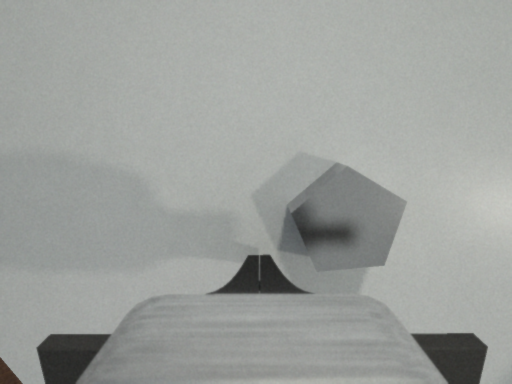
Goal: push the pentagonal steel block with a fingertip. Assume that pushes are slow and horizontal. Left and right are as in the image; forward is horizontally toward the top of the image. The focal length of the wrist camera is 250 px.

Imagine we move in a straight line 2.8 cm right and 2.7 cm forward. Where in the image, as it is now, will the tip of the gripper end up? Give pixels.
(313, 213)

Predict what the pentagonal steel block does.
It slides, and turns clockwise by about 25° (seen from above).
